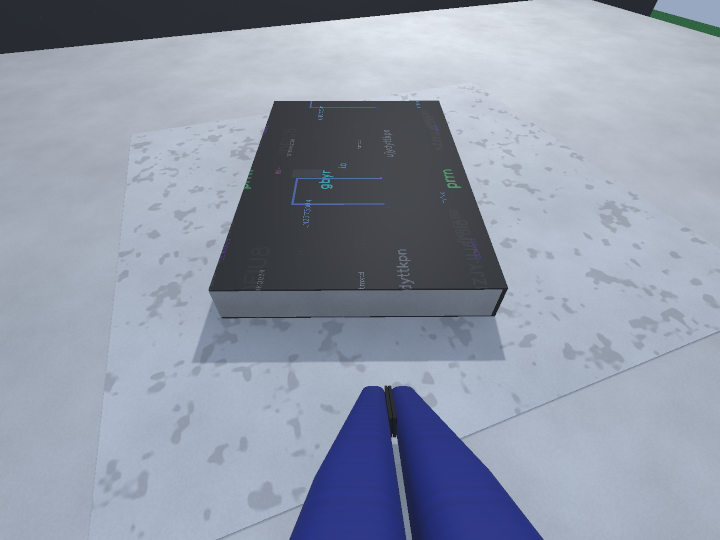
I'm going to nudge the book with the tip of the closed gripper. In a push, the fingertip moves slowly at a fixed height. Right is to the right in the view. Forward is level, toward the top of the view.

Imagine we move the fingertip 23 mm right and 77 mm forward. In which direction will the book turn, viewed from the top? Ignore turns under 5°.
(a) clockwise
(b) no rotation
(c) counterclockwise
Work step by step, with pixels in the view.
The push goes from (387, 394) to (425, 244).
In the view, it goes mostly up.
The center of mass is at (357, 182).
The push's line passes right of the center of mass.
Pushing up, right of the center of mass, turns it counterclockwise.
Answer: c

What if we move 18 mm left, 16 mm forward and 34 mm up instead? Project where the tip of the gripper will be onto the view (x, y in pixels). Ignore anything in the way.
(333, 297)
